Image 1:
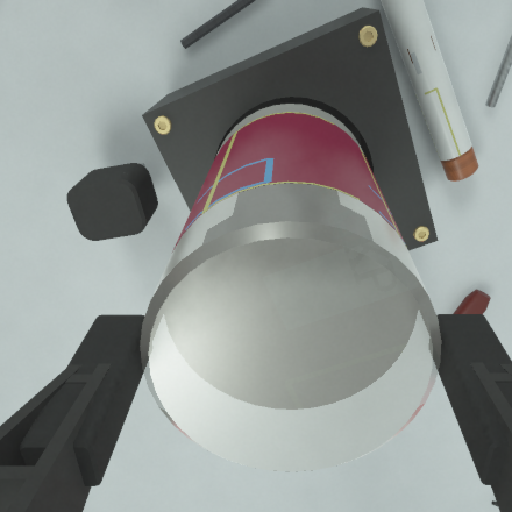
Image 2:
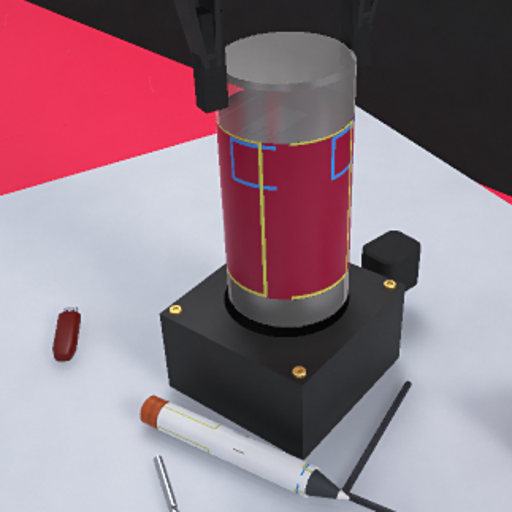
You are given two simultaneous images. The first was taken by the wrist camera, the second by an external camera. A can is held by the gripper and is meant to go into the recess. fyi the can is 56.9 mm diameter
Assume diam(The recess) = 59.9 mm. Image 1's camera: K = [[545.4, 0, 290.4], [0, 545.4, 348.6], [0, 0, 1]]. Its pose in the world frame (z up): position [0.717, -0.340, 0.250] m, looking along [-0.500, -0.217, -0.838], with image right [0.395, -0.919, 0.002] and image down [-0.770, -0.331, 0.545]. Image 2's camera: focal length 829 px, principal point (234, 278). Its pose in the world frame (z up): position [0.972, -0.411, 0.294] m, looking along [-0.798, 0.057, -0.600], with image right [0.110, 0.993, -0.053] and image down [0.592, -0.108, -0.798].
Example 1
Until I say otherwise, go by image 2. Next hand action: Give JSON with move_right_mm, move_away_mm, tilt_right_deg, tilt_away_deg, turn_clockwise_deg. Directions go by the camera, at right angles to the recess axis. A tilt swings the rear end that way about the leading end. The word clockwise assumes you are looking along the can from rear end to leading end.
{"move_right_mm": -0.8, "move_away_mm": -0.4, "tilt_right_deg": 0, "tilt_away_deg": 0, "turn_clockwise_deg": 0}
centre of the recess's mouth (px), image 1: (293, 184)
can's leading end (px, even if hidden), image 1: (290, 186)
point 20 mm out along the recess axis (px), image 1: (293, 202)
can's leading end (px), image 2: (288, 291)
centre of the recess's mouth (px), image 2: (286, 296)
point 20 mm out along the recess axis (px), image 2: (285, 262)
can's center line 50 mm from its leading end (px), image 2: (286, 201)
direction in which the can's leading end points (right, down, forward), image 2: [0.05, 0.80, 0.60]
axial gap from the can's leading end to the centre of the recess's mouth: 2.5 mm
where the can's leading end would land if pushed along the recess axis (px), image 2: (288, 295)
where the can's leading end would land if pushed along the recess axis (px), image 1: (290, 184)
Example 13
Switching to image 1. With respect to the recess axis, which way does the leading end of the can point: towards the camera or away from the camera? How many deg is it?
towards, 0.1°
